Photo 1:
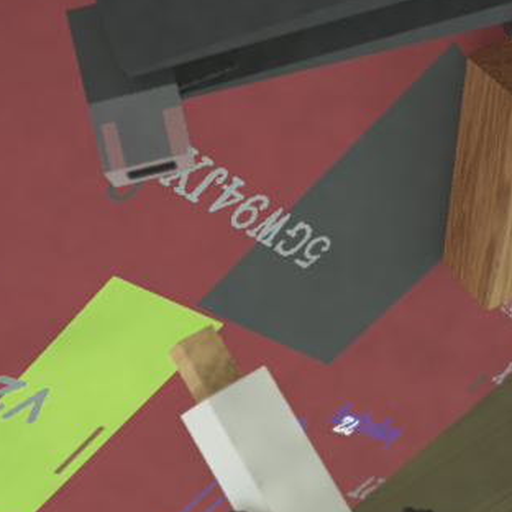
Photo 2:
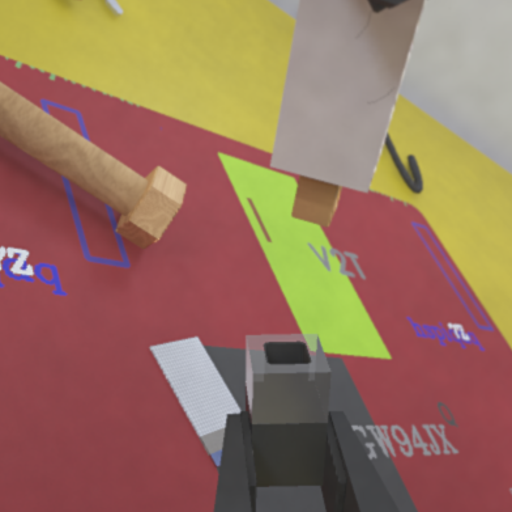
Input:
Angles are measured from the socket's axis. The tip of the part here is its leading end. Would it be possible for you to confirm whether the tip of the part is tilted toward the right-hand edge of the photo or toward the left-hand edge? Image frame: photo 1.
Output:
It is tilted toward the left-hand edge.
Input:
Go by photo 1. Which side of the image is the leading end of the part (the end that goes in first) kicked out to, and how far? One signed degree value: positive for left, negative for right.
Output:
17°
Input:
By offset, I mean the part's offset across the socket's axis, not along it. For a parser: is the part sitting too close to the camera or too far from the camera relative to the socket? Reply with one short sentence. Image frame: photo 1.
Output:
It is too close to the camera.
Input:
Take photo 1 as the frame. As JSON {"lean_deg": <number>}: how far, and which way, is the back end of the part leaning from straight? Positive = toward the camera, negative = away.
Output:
{"lean_deg": 6}
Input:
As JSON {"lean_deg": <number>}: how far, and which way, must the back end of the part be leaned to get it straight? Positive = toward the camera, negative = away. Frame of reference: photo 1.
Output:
{"lean_deg": -6}
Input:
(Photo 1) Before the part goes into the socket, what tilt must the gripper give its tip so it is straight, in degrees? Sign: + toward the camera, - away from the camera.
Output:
+6°
